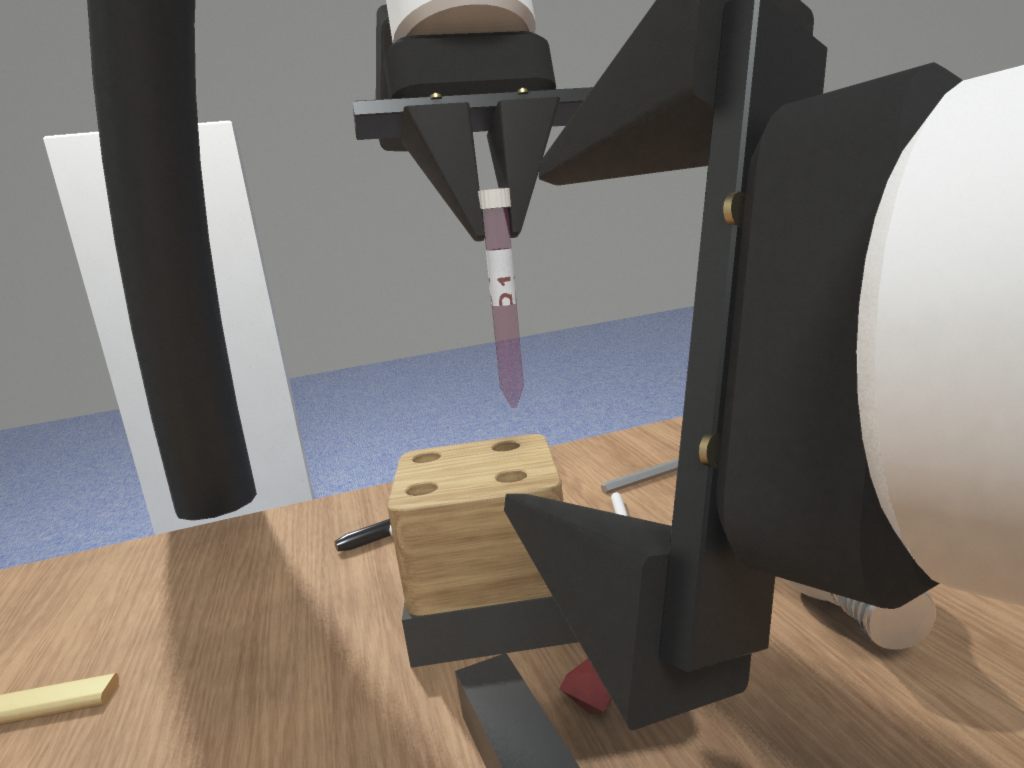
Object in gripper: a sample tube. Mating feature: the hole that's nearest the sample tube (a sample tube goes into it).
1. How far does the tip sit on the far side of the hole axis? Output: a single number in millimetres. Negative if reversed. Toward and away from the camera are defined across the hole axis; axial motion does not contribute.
4
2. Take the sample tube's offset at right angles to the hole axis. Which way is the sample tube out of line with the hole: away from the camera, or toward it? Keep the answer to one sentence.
It is out of line away from the camera.
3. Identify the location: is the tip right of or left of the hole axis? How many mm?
Right, 5 mm
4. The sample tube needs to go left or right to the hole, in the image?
Left
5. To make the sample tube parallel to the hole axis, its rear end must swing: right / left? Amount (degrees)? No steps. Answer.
Left, 2 deg
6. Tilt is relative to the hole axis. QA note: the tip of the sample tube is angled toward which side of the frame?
Left
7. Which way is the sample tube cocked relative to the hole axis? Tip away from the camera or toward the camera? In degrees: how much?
0 deg
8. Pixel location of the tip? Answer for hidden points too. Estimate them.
x=513, y=407
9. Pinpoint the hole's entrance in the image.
x=511, y=475
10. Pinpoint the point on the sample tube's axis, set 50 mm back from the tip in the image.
x=502, y=287
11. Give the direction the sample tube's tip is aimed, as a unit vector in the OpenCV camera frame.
[0.09, 0.97, 0.24]
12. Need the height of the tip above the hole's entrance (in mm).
29 mm
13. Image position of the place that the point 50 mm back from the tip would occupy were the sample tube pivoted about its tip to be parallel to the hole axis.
x=498, y=287
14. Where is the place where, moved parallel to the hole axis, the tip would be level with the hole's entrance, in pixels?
x=522, y=470
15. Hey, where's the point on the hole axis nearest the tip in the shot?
x=502, y=411
